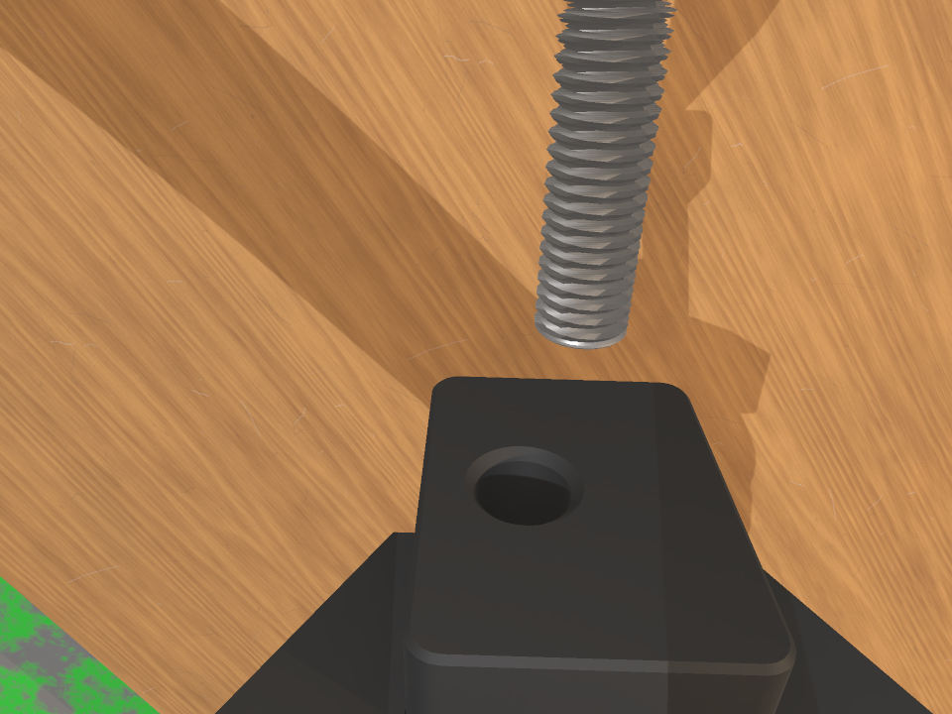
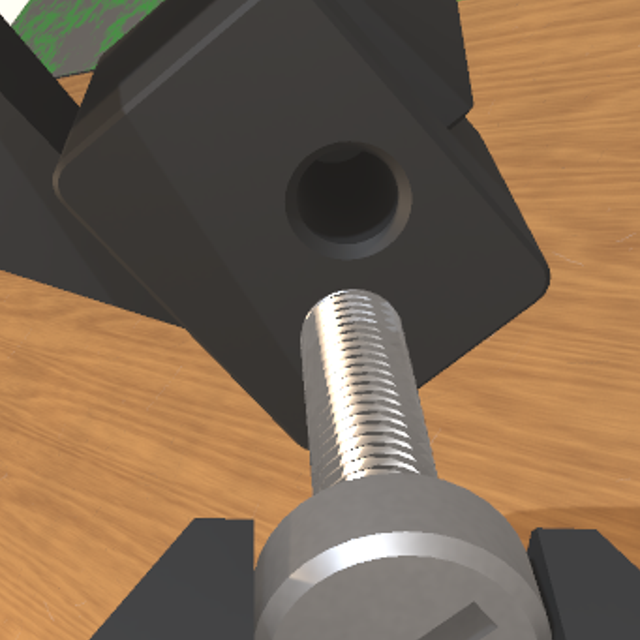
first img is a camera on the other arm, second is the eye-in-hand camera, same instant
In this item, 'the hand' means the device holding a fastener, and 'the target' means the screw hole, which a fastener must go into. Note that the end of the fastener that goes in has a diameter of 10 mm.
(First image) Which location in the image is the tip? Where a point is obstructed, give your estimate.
(580, 327)
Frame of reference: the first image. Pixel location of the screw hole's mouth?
(524, 483)
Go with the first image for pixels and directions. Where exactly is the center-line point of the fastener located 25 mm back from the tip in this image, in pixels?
(609, 76)
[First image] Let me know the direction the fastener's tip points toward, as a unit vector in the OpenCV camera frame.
[-0.03, 0.86, 0.51]
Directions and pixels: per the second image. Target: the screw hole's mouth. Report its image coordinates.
(348, 201)
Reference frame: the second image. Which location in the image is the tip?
(351, 334)
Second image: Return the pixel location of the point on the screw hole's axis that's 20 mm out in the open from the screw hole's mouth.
(363, 279)
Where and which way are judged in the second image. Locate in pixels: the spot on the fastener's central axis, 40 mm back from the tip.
(392, 596)
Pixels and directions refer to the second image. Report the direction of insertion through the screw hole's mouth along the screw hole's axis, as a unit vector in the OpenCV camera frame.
[0.01, -0.35, 0.94]
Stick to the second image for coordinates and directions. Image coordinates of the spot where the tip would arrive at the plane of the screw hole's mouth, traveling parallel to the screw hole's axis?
(340, 261)
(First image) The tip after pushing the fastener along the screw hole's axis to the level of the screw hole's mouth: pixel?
(565, 457)
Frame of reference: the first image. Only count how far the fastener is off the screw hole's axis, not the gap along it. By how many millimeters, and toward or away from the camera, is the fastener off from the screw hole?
5.3 mm away from the camera.
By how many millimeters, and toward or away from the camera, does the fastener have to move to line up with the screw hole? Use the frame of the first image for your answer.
5.3 mm toward the camera.
